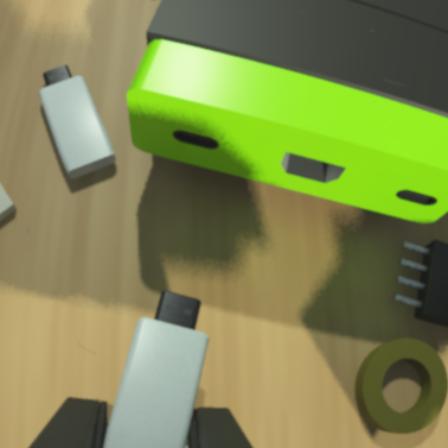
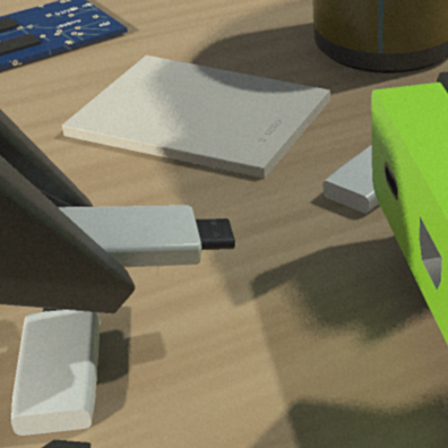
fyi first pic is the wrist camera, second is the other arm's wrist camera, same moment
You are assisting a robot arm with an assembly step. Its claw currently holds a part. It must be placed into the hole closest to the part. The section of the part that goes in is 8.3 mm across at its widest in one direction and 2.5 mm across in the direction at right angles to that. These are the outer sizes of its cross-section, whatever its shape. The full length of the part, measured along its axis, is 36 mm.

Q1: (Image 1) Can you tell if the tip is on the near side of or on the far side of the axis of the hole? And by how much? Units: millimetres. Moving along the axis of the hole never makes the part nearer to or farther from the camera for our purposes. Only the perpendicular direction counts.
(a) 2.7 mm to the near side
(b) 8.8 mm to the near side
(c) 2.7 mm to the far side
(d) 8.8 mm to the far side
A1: c
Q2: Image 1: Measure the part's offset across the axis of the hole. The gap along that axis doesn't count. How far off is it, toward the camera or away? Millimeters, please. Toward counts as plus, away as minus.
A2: -2.7 mm
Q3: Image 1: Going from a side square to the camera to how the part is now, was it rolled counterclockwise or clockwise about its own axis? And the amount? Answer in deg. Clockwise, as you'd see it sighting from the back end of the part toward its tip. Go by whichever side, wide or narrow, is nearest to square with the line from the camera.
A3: clockwise, 2°
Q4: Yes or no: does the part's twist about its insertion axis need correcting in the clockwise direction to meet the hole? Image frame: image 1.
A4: No
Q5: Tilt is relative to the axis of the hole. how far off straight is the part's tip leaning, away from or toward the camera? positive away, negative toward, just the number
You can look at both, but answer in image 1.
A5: +9°
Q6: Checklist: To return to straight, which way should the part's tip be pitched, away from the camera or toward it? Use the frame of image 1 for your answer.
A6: The tip should be pitched 9° toward the camera.
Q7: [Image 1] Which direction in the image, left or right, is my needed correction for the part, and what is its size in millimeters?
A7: Left, 6.1 mm
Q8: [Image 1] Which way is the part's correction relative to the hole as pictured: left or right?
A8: Left
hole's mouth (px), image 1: (195, 139)
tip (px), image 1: (181, 296)
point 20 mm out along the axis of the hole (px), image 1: (171, 220)
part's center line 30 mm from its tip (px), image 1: (145, 442)
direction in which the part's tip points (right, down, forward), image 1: [0.19, -0.78, 0.60]
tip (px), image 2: (231, 233)
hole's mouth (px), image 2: (391, 180)
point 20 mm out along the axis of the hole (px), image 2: (295, 194)
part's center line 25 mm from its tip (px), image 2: (98, 237)
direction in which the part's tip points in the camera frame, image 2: [0.93, -0.06, 0.36]
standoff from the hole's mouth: 34.1 mm
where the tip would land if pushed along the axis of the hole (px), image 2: (399, 208)
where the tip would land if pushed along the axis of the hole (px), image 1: (219, 152)
